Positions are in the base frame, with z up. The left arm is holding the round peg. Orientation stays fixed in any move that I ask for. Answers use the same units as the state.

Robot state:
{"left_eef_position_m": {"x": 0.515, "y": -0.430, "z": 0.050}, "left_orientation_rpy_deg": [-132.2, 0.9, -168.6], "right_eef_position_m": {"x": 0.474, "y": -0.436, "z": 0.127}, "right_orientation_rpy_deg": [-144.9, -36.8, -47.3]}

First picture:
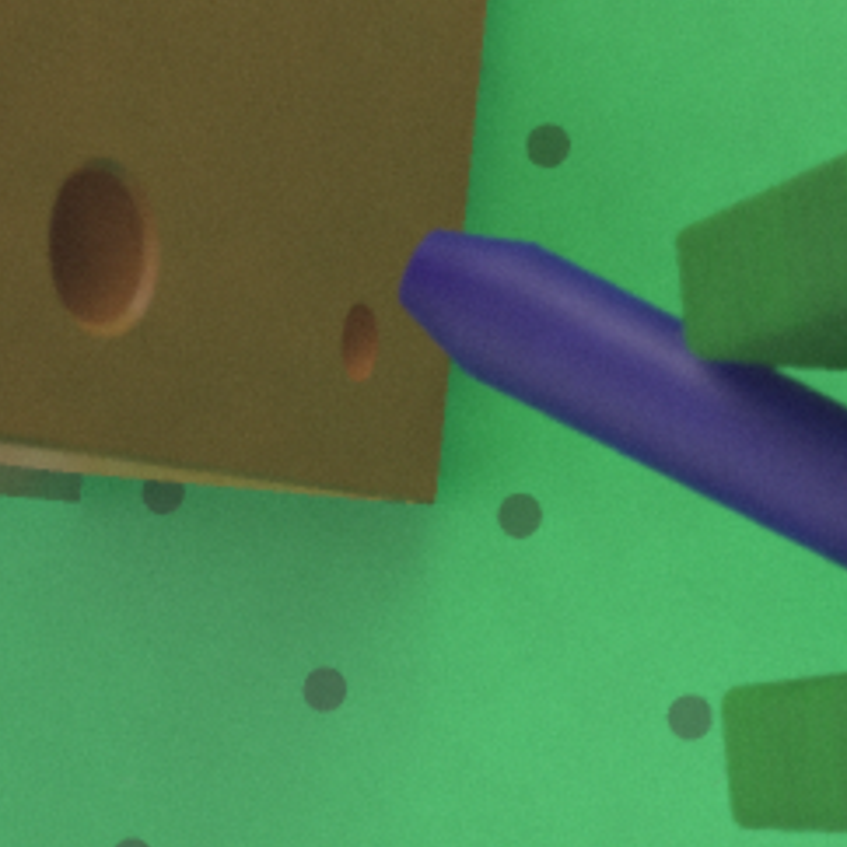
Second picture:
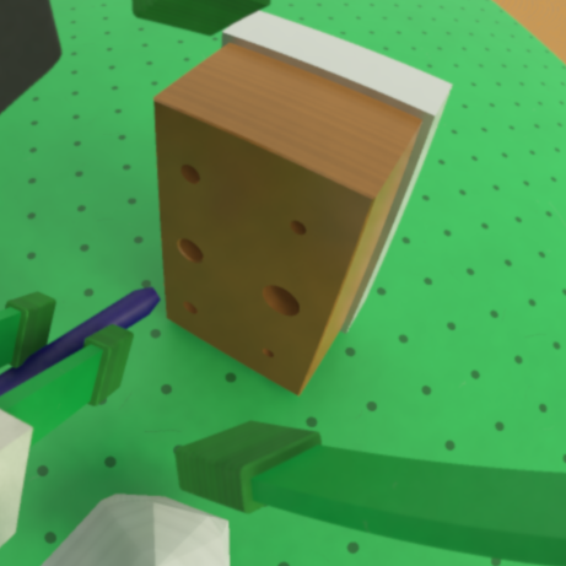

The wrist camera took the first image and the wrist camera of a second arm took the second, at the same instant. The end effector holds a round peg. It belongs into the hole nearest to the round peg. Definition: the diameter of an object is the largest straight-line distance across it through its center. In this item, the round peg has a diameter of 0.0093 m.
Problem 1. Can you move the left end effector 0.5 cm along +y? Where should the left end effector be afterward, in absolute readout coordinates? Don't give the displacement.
{"x": 0.515, "y": -0.425, "z": 0.050}
